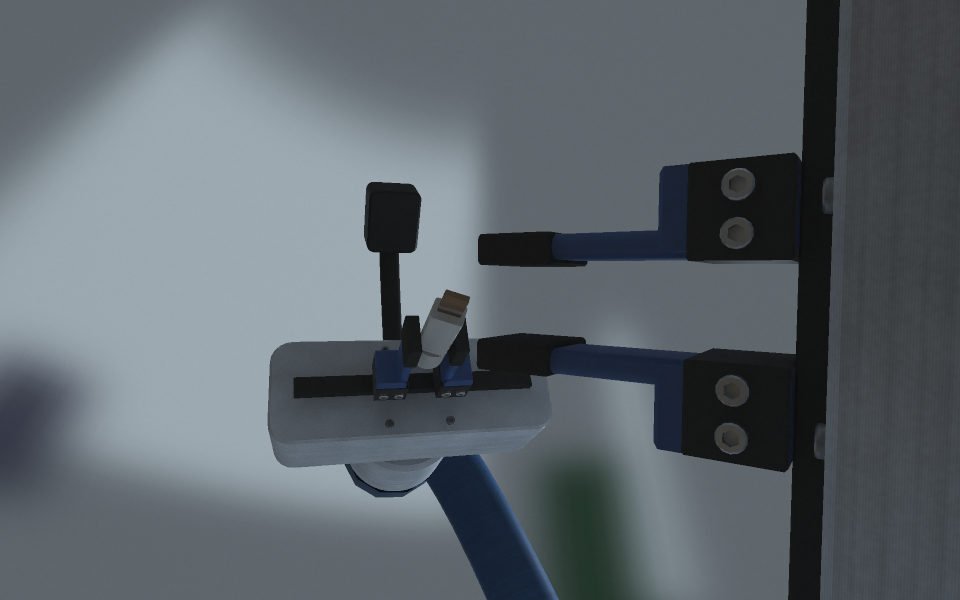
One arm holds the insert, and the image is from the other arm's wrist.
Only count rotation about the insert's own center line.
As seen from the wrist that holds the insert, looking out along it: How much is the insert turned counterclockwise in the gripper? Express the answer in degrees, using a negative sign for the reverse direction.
19

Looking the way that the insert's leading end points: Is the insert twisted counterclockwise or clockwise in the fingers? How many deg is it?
counterclockwise, 19°

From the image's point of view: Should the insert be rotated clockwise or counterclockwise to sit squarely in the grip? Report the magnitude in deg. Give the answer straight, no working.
counterclockwise, 19°
